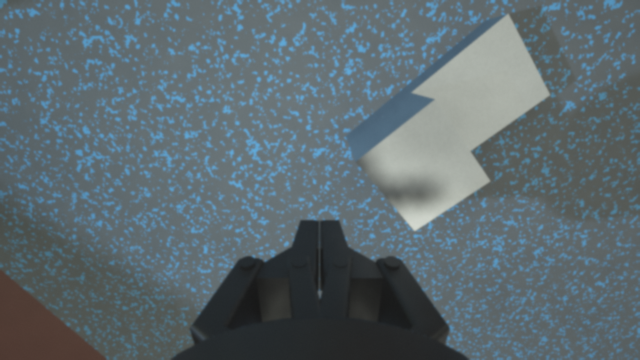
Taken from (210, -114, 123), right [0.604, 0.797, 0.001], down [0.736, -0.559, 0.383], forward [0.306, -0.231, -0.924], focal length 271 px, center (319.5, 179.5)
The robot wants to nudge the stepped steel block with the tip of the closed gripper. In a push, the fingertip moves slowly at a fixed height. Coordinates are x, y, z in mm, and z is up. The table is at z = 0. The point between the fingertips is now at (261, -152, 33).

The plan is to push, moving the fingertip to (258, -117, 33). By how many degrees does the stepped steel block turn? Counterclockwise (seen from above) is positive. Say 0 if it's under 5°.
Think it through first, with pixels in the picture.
The push goes from (319, 240) to (393, 186).
In the picture, it goes mostly right.
The center of mass is at (428, 134). Projected to the push's height, it's at (448, 146).
The push's line passes through the center of mass.
Pushing right, through the center of mass, slides it with almost no turn.
Answer: 0
